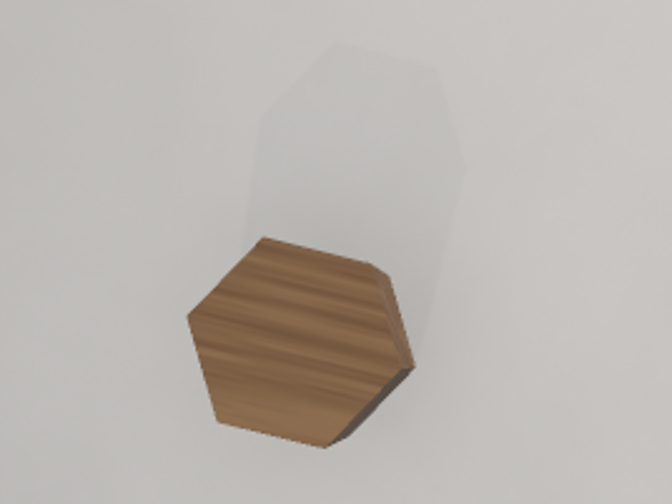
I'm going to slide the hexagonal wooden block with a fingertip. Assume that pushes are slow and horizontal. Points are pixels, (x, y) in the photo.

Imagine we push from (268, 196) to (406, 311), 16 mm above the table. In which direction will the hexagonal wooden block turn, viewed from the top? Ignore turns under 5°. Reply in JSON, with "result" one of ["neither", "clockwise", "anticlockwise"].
{"result": "clockwise"}
